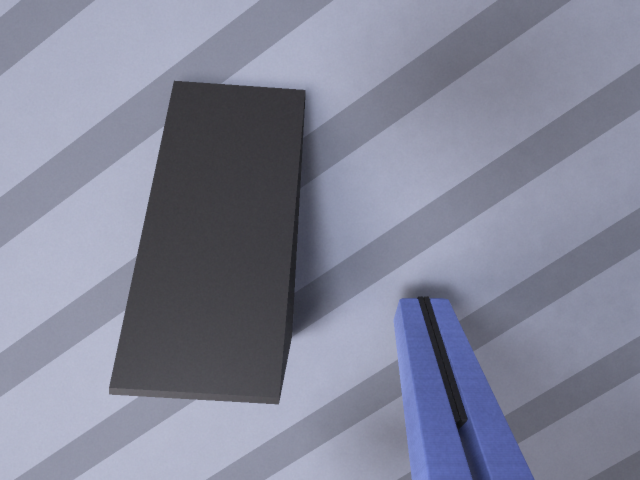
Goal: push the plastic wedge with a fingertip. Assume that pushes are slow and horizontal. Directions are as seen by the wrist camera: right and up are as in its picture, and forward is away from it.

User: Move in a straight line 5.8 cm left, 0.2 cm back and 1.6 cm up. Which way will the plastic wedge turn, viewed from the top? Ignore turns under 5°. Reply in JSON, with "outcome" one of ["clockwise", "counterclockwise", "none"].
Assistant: {"outcome": "none"}

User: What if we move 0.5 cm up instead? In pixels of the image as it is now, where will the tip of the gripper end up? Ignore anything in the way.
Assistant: [418, 294]
